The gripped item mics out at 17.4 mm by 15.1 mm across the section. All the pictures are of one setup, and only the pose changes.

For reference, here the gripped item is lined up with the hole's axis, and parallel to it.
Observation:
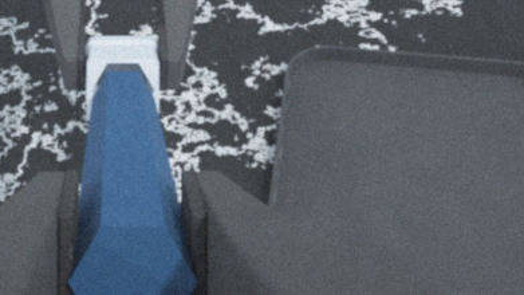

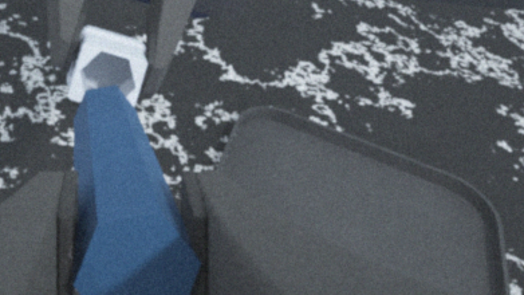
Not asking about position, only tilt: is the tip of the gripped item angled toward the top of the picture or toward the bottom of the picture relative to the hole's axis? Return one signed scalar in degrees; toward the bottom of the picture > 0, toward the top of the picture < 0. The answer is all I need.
1.8
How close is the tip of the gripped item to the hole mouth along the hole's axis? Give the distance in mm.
Unclear when looking along the axis: roughly 15 to 37 mm. A look from the side would help.

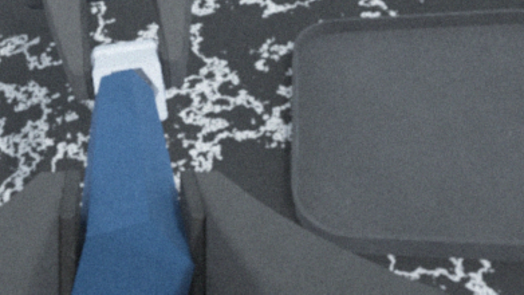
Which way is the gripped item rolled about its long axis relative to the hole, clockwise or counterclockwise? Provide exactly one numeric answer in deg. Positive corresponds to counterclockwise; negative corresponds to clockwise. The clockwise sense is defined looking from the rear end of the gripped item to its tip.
7.2
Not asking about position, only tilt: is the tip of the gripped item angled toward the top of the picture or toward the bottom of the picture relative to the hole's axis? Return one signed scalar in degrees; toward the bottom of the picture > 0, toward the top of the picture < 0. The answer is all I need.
0.0
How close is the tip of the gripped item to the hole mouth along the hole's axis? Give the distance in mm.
Unclear when looking along the axis: roughly 13 to 35 mm. A look from the side would help.

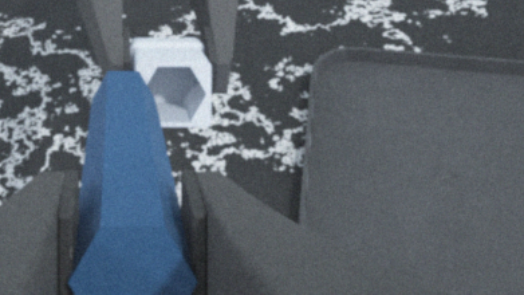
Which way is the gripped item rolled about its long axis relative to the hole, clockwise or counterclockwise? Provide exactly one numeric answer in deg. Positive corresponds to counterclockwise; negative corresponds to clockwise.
0.0
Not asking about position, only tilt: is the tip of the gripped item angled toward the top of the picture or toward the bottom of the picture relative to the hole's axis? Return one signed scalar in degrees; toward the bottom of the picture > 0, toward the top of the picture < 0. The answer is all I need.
0.0
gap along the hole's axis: 2 mm

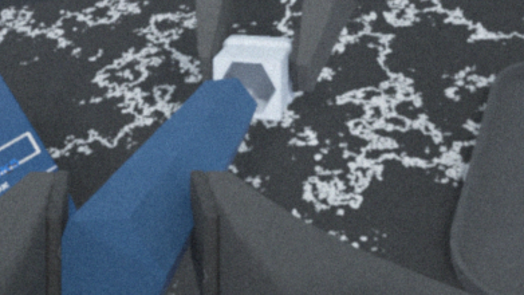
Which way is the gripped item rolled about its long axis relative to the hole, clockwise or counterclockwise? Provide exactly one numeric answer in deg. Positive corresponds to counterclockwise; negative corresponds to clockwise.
9.6
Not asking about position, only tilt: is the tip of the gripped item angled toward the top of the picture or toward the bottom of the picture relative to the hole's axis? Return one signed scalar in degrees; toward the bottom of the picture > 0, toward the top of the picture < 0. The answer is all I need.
1.7
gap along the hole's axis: 29 mm

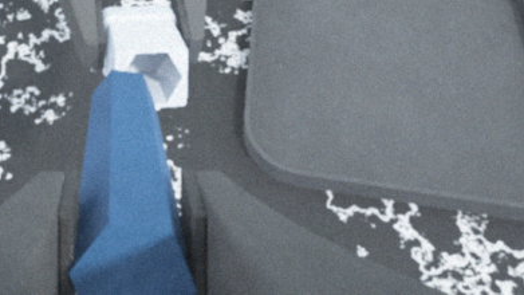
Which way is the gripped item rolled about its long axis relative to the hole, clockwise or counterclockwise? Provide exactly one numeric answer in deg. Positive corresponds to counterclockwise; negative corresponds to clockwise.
-9.1
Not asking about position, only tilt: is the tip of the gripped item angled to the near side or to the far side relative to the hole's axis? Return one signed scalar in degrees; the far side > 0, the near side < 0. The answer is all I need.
14.3
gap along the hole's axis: 6 mm

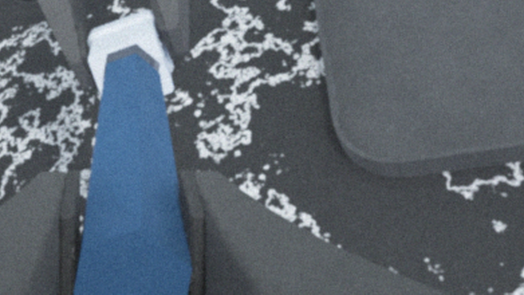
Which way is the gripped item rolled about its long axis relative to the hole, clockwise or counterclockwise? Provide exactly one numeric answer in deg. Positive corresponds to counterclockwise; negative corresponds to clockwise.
0.0
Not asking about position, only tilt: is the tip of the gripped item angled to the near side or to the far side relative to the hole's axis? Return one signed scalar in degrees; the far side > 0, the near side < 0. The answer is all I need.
0.0
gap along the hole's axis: 11 mm

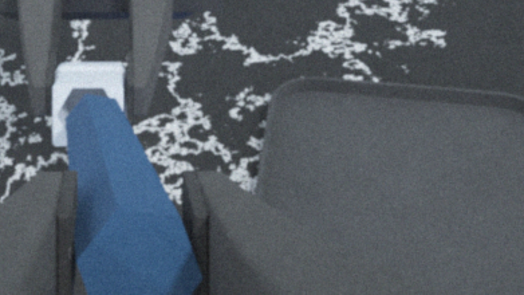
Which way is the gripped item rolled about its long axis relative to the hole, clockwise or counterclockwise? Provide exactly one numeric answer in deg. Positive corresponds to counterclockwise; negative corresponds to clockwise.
-10.1
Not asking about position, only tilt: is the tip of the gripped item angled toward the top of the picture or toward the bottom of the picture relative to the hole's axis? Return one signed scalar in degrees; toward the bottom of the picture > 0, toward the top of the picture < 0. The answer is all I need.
2.1
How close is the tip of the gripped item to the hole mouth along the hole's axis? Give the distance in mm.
Unclear when looking along the axis: roughly 5 to 27 mm. A look from the side would help.
